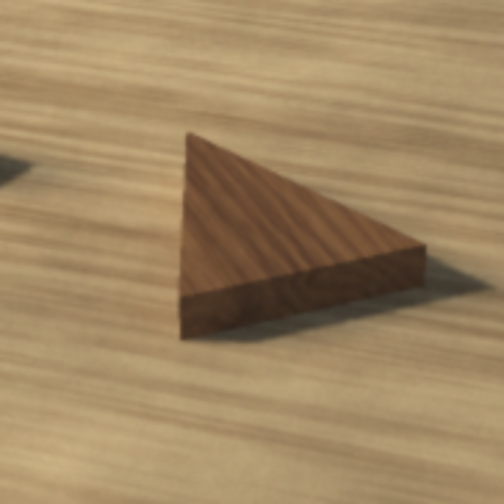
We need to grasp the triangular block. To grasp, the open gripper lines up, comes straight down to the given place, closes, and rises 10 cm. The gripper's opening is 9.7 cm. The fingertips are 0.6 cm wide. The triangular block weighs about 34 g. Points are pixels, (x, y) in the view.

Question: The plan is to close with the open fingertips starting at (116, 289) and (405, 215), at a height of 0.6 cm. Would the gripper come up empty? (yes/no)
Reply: no
